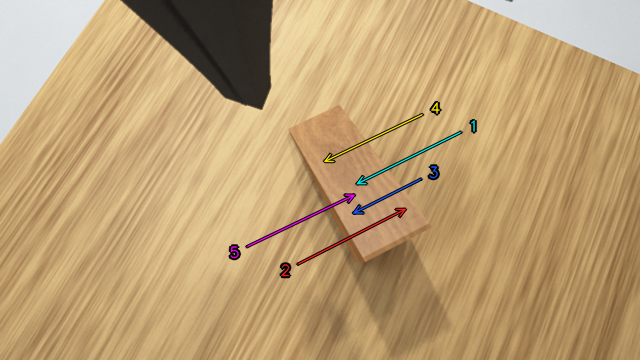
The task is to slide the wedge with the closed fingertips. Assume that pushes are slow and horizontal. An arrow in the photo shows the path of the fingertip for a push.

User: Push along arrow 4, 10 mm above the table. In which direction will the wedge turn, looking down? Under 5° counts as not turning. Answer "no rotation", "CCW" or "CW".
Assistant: CCW
